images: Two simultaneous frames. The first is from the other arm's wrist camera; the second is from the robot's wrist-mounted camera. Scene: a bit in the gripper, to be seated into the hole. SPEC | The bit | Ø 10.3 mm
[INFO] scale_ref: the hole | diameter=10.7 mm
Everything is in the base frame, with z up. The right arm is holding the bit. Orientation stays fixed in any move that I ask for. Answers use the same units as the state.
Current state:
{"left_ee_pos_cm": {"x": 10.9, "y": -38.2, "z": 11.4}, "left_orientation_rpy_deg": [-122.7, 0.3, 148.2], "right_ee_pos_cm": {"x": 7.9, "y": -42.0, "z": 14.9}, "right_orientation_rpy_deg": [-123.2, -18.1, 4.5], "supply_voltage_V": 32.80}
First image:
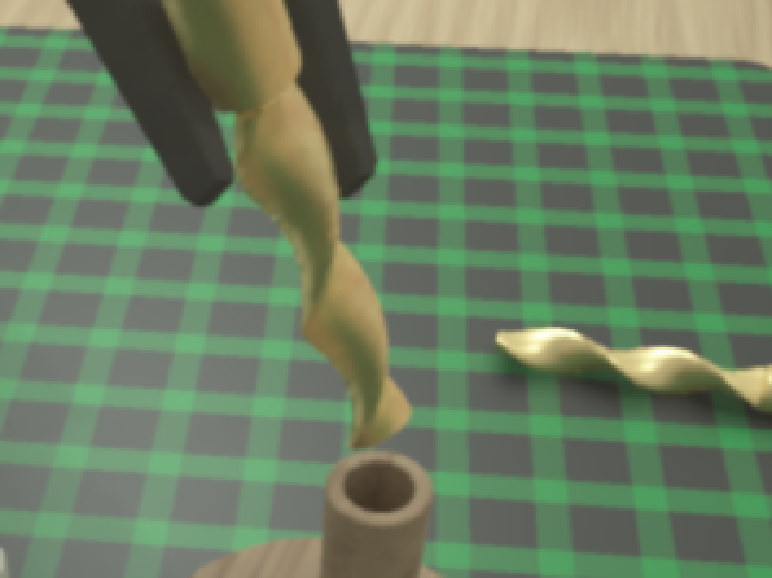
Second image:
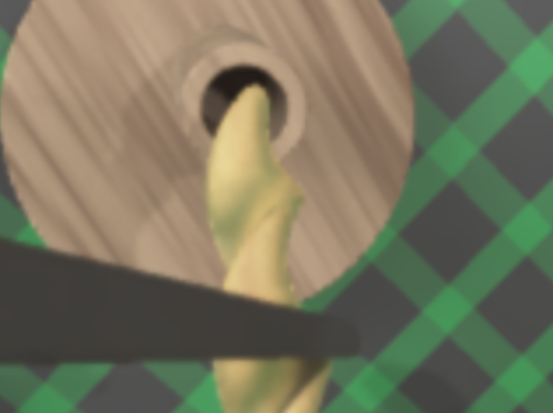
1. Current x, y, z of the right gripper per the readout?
{"x": 7.9, "y": -42.0, "z": 14.9}
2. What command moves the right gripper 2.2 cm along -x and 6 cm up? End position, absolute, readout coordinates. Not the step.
{"x": 5.7, "y": -42.0, "z": 20.9}
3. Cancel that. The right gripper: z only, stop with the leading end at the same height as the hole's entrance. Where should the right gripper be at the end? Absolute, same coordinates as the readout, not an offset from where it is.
{"x": 7.9, "y": -42.0, "z": 13.8}
